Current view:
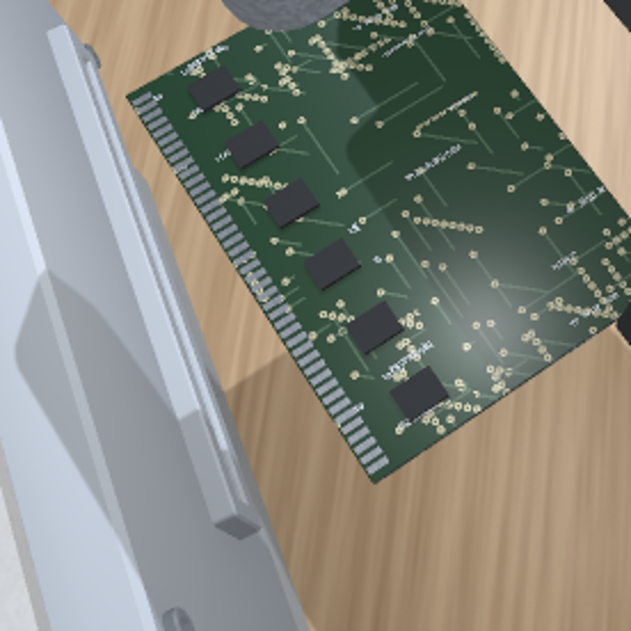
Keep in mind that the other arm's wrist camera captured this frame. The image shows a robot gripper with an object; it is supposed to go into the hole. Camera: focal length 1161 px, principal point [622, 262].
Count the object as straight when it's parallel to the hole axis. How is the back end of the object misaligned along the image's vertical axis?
Tilted up
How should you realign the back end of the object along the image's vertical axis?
Tilt it down
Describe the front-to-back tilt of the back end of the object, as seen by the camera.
Leaning away from the camera
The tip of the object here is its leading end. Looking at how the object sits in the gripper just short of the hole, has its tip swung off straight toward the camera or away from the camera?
Its tip has swung 6° toward the camera.
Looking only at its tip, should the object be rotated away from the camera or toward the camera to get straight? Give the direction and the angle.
Away from the camera, 6°
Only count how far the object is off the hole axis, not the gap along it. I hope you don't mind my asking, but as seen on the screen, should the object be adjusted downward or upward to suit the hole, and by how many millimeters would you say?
Upward, 9.2 mm
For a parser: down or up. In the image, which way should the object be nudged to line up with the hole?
up
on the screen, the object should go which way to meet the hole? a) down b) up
b
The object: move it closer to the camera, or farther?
Closer
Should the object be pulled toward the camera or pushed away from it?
pulled
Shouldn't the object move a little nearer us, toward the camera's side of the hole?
Yes
